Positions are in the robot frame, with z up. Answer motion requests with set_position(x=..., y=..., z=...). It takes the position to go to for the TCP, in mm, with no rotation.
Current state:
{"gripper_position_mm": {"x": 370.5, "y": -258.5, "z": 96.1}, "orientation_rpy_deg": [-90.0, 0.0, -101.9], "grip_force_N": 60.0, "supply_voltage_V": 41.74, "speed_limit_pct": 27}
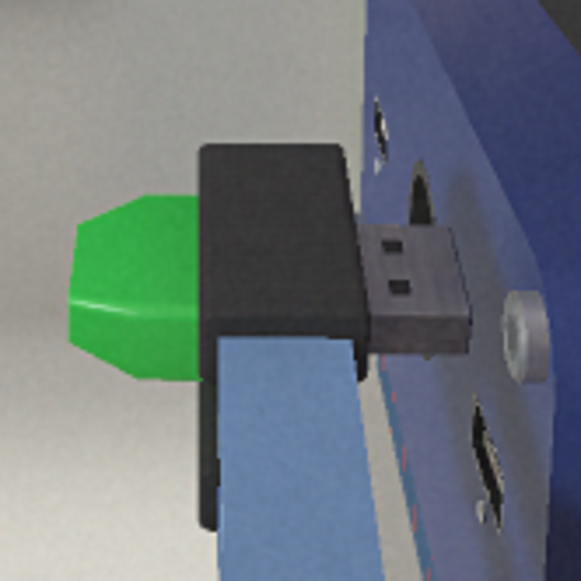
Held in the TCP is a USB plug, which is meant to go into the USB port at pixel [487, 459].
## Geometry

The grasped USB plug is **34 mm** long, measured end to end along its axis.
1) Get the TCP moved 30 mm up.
set_position(x=370.5, y=-258.5, z=126.1)
